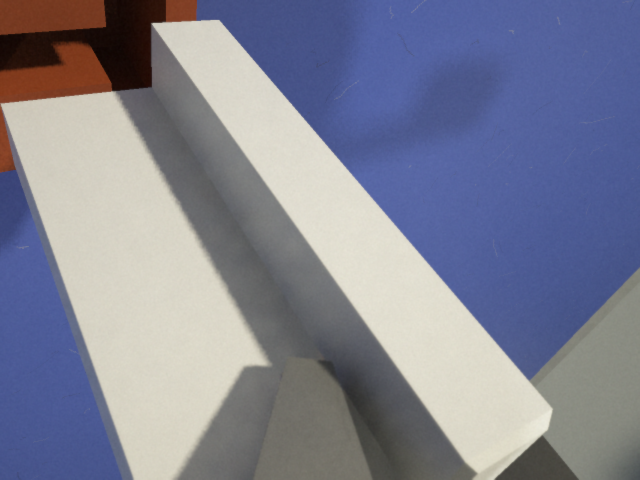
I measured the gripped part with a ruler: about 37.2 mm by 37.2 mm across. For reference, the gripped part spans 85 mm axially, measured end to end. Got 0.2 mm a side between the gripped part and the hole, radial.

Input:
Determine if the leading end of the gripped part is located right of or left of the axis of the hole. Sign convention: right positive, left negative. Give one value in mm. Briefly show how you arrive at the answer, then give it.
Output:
Tip at [116, 117], hole at [78, 58]
Gap along the axis ≈ 22.0 mm
Pushed straight in, it lands at [84, 57]
Its miss has a component of 5.8 px right
Scale that way ≈ 4.94 px/mm
Offset = 5.8 / 4.94 = 1.2 mm
Answer: 1.2
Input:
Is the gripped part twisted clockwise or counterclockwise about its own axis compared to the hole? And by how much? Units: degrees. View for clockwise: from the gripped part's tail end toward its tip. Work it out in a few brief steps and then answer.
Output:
Across its tip, its midline runs from [14, 130] to [203, 105]
Matched to the hole, that would run from [14, 132] to [204, 104]
So it's rolled about 1° clockwise
Answer: 1° clockwise
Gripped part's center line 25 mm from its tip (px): [163, 203]
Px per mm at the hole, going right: 5.0
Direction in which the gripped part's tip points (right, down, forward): [-0.50, -0.68, 0.53]
